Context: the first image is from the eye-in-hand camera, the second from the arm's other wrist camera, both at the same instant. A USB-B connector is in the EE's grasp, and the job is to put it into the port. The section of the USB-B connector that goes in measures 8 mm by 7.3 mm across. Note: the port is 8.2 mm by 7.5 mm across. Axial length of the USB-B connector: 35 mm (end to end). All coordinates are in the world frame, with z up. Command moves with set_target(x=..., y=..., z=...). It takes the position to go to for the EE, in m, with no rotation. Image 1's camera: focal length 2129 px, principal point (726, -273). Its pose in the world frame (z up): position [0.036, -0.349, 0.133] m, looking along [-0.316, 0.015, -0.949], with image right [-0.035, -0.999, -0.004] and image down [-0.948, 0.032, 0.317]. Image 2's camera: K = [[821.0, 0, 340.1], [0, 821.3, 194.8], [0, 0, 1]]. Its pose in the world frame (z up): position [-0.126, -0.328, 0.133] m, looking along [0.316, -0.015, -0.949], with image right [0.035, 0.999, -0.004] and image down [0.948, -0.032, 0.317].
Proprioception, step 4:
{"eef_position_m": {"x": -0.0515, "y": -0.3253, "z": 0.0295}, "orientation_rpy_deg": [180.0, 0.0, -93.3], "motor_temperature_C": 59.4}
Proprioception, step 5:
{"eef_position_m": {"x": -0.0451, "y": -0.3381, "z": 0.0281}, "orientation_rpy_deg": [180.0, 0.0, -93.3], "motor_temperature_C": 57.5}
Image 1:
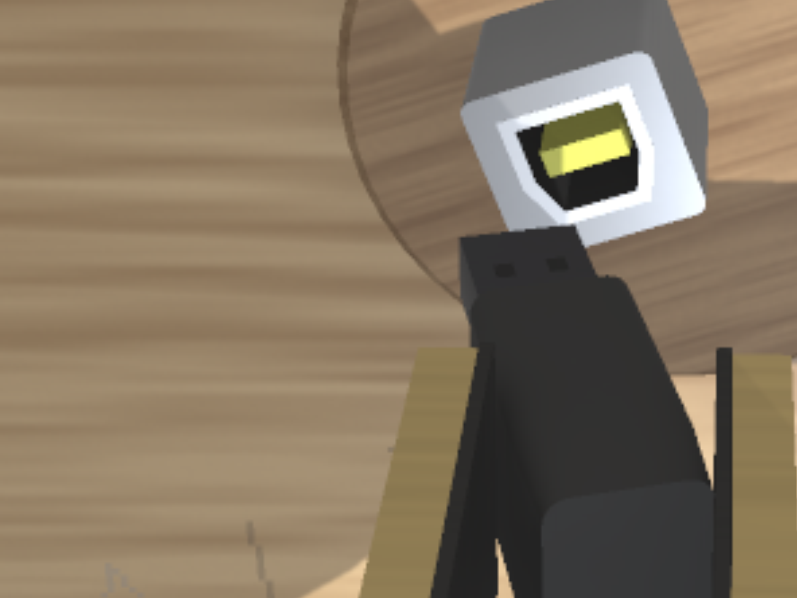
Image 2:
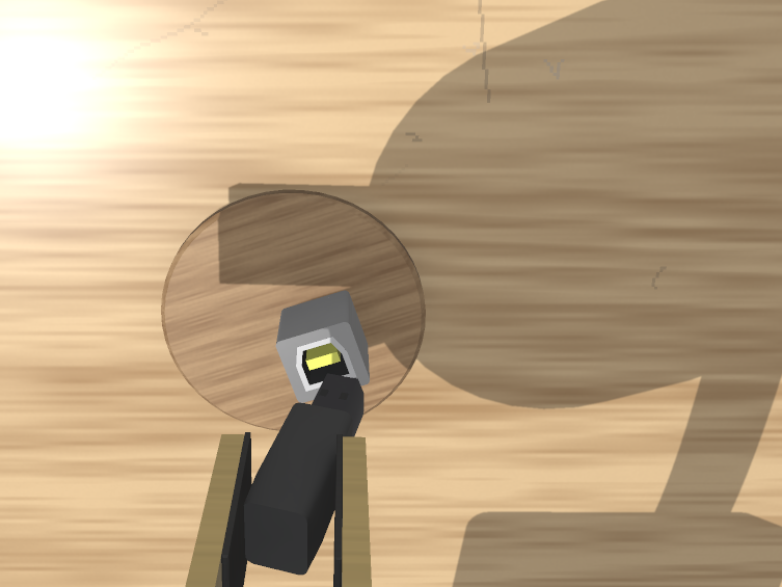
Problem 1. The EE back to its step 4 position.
set_target(x=-0.0515, y=-0.3253, z=0.0295)
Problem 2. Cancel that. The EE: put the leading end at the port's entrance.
set_target(x=-0.0435, y=-0.3420, z=0.0150)
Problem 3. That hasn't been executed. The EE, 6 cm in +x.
set_target(x=0.0149, y=-0.3381, z=0.0281)
